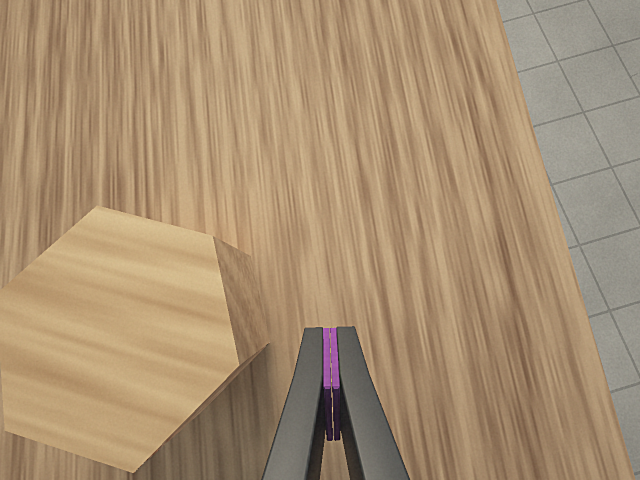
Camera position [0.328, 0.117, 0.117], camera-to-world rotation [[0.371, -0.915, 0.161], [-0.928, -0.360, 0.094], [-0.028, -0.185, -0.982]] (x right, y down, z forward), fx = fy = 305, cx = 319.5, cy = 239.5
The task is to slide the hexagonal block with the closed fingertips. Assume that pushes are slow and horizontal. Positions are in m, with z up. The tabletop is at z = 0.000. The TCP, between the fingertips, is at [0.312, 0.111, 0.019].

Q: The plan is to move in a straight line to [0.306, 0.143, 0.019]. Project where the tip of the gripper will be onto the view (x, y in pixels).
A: [225, 331]

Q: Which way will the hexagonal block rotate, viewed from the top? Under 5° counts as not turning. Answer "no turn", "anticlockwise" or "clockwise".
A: no turn
